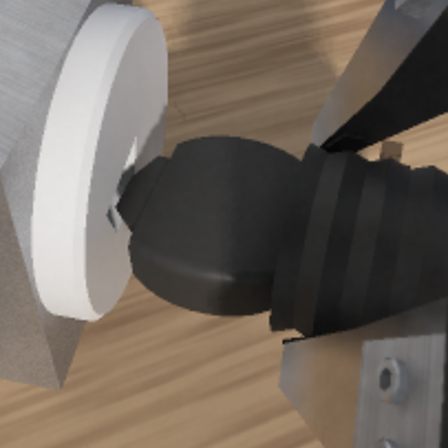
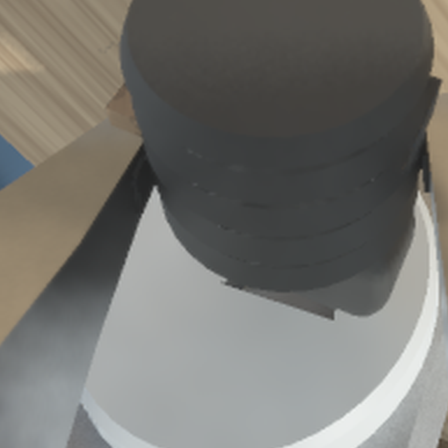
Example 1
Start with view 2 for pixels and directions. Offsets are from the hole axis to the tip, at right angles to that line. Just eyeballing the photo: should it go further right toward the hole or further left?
It should go further left.
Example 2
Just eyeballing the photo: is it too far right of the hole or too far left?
It's too far right.
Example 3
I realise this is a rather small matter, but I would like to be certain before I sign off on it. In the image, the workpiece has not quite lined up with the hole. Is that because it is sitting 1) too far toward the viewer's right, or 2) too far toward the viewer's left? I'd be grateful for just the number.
1
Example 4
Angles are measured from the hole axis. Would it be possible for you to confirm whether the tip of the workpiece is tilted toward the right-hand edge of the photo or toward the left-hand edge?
It is tilted toward the left-hand edge.
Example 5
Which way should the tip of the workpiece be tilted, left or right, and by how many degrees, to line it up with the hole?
Right, 2 degrees
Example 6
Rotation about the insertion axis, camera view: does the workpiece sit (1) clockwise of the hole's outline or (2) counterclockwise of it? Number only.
1
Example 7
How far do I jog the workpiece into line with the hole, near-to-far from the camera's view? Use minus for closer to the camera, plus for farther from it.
+1.4 mm
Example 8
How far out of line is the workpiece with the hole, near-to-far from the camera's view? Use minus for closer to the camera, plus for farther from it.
-1.4 mm
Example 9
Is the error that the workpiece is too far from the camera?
No
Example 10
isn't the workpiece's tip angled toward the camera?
no
